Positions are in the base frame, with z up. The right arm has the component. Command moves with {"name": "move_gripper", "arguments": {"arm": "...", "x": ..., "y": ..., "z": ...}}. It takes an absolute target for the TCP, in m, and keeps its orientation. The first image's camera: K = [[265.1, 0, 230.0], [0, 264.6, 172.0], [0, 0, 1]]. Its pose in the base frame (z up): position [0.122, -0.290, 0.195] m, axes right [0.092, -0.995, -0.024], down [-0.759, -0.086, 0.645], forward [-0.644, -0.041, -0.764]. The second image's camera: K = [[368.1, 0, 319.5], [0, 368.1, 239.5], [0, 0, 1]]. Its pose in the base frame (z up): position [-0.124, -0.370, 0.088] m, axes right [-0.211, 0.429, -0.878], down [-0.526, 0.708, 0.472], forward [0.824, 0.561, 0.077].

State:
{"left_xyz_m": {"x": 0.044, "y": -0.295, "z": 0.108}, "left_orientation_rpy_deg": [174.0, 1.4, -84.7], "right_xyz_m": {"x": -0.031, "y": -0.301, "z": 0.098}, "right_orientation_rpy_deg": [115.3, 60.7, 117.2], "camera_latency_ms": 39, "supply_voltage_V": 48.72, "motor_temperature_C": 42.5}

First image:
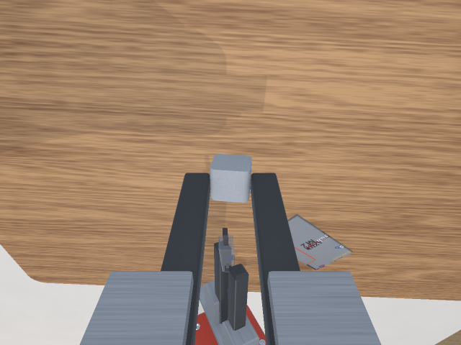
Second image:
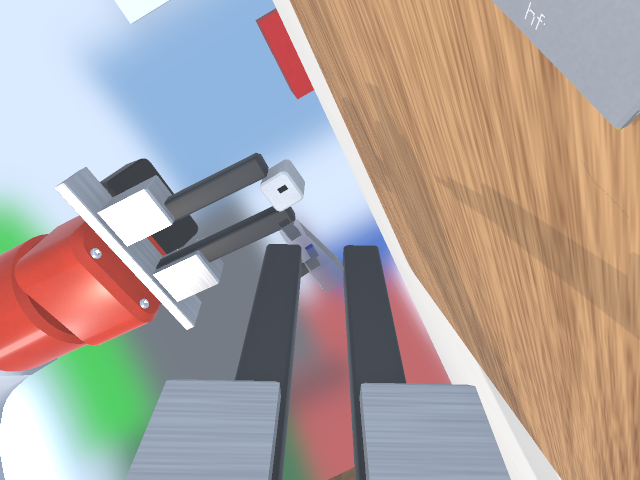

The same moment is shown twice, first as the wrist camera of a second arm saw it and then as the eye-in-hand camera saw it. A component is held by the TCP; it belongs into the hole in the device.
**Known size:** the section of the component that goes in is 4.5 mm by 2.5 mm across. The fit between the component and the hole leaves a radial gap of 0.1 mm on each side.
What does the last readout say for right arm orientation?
[115.3, 60.7, 117.2]
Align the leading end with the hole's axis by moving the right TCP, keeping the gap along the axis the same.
{"name": "move_gripper", "arguments": {"arm": "right", "x": -0.030, "y": -0.305, "z": 0.099}}
